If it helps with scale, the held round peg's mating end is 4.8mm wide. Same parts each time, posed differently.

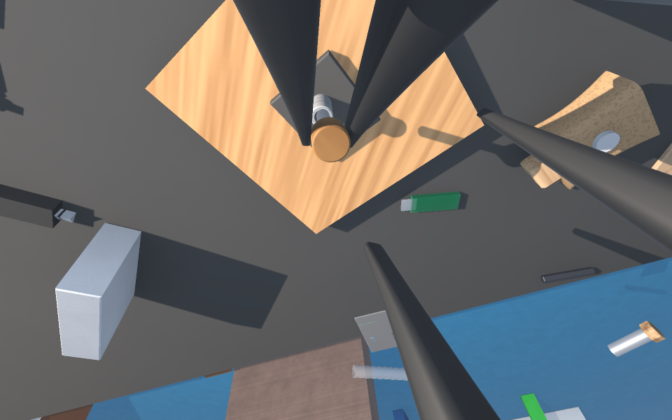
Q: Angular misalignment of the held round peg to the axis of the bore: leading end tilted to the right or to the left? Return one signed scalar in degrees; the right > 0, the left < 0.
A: -3
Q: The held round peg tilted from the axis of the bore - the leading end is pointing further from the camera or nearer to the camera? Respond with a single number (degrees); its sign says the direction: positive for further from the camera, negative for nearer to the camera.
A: 8
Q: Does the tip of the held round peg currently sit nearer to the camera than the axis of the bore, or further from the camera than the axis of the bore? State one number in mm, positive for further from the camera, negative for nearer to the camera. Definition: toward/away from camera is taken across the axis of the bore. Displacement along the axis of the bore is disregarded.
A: -3.0

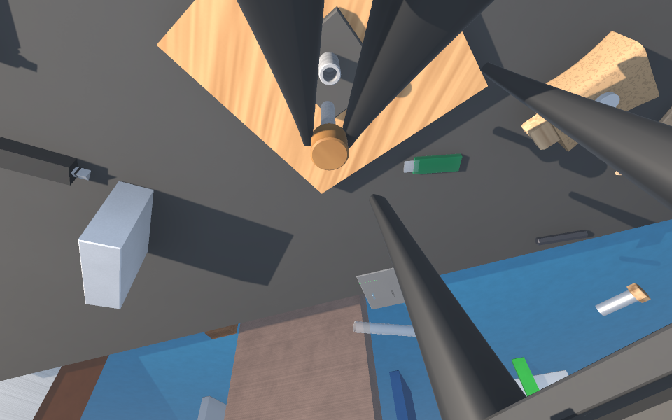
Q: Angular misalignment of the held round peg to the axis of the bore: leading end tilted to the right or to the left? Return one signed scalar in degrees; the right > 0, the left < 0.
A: 1
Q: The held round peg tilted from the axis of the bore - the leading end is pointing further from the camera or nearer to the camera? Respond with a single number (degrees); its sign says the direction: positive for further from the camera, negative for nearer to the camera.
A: 2
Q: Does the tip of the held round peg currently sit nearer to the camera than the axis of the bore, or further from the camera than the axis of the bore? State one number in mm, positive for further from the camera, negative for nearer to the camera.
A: 3.8

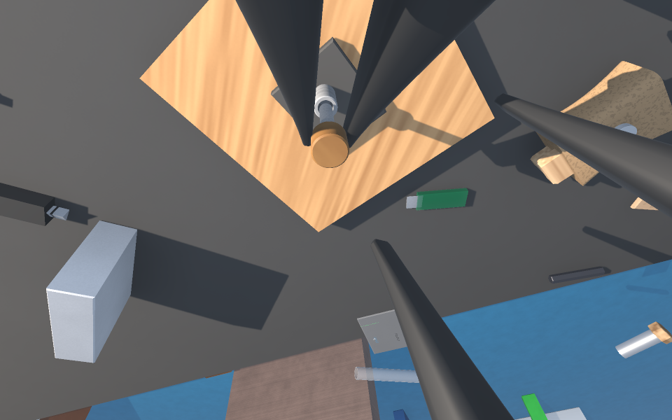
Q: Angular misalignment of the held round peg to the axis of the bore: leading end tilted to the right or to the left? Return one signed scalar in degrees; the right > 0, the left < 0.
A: 0
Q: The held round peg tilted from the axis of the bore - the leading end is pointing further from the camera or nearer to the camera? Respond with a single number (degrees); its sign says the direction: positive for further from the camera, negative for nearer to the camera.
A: 0
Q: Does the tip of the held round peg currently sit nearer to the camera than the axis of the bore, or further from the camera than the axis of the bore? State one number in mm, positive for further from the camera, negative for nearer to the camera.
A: 0.0

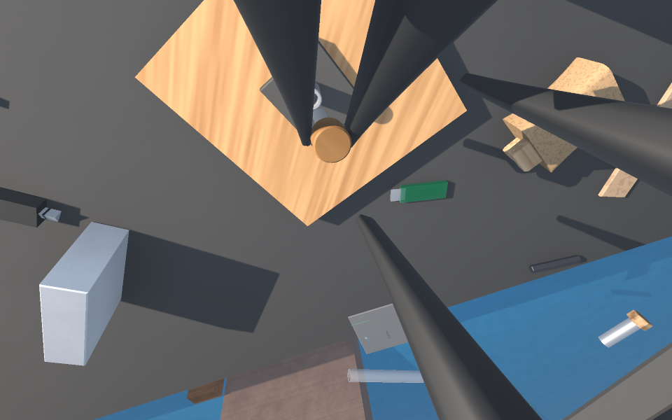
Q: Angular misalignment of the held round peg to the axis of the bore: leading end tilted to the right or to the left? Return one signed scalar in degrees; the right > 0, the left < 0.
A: -4
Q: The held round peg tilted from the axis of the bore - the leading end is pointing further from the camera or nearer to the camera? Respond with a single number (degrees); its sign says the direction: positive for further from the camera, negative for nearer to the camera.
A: 3
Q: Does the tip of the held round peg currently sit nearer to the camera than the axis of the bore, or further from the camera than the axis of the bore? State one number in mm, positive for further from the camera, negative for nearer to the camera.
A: 1.8

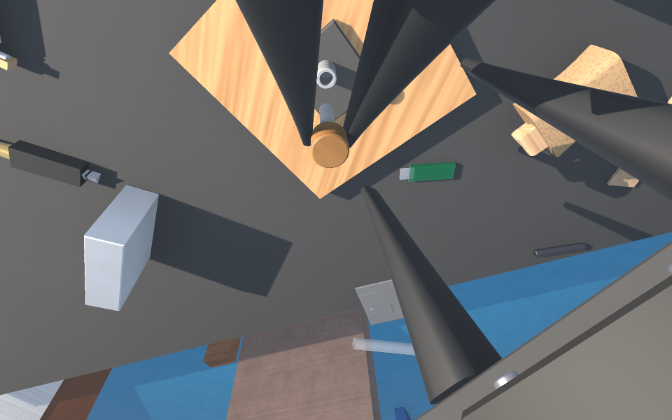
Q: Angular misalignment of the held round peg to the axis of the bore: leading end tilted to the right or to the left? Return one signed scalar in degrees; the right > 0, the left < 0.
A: -1
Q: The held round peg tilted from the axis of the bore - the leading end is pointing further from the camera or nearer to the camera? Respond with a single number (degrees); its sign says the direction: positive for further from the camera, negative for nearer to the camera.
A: 0
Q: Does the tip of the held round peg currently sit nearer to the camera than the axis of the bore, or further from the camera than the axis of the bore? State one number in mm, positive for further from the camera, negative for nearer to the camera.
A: 2.1

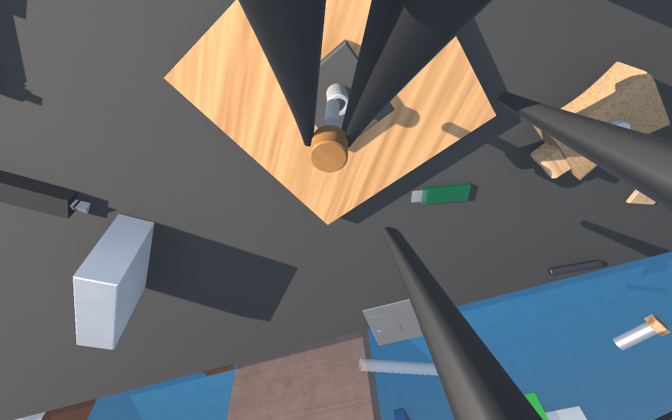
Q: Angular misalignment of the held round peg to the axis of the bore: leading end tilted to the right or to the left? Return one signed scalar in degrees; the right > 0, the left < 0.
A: 6
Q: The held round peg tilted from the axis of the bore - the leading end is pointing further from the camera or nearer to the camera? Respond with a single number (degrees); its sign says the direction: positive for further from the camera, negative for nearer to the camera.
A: -5
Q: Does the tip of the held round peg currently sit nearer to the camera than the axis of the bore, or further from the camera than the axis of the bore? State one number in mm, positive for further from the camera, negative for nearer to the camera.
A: -4.6

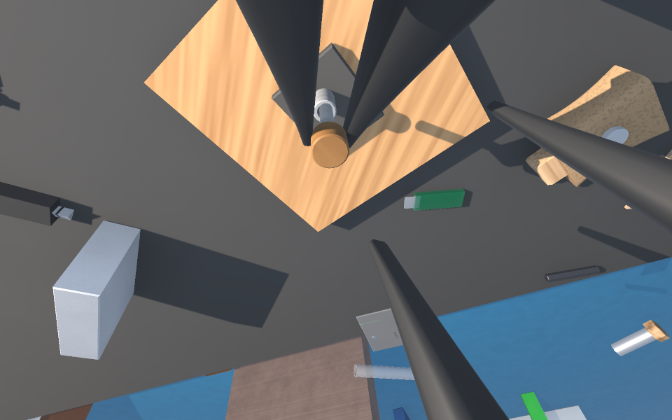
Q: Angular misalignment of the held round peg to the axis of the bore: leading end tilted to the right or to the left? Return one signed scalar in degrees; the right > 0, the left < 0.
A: 0
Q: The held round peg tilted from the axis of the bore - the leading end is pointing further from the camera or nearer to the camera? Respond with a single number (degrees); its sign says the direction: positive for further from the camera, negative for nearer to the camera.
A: 0
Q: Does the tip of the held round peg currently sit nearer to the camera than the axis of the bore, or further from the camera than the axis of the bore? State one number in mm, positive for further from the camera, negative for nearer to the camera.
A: -2.5

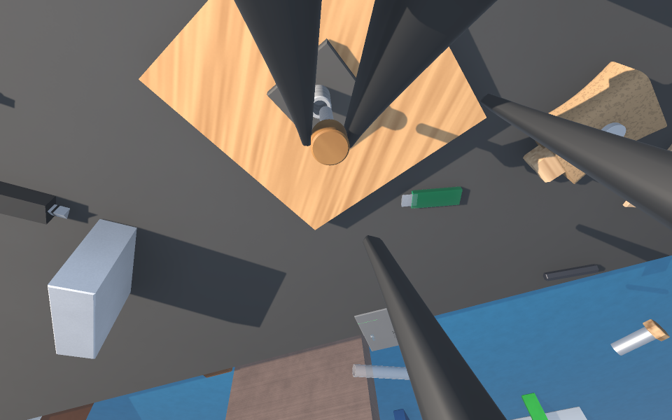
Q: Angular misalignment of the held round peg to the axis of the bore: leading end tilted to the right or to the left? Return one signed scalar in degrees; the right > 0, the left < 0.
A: 0
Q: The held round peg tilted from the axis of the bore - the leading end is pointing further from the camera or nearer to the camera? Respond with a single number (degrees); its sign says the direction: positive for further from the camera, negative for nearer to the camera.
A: 4
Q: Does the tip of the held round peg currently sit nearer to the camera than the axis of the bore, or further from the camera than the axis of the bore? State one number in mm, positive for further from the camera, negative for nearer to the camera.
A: 0.2
